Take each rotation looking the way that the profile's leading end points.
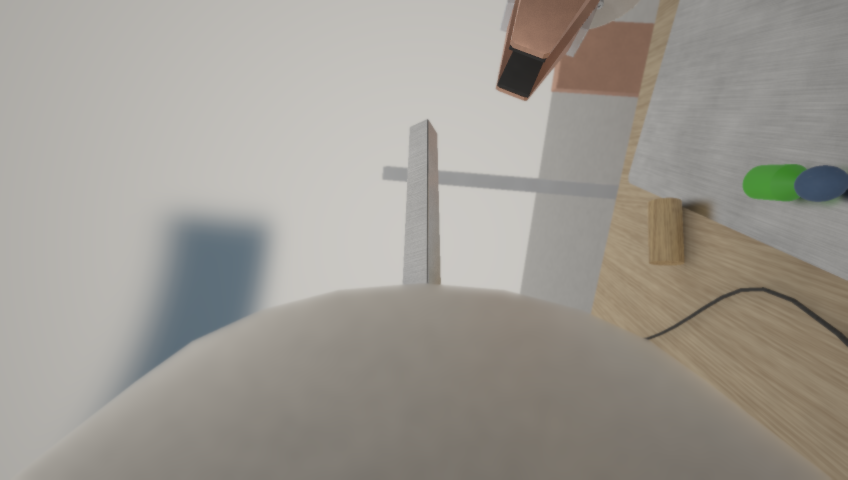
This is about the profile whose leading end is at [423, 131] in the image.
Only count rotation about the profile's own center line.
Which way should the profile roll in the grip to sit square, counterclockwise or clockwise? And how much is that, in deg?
29 deg clockwise
